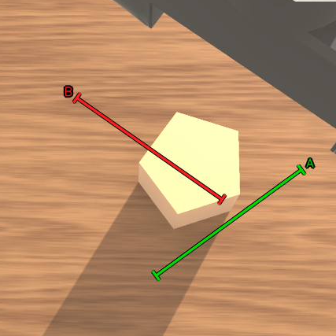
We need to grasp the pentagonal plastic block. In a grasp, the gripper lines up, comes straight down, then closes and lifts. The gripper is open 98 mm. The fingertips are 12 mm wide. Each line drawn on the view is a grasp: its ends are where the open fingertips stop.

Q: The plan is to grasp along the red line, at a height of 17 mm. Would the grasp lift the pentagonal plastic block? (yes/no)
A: no
